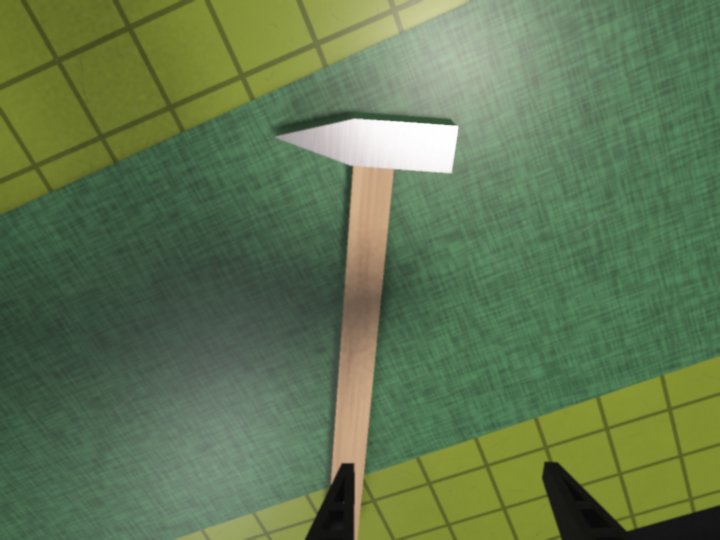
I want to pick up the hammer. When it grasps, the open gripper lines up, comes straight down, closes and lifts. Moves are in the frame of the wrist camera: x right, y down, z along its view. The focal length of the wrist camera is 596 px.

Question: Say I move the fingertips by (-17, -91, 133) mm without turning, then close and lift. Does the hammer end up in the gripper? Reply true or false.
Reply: true
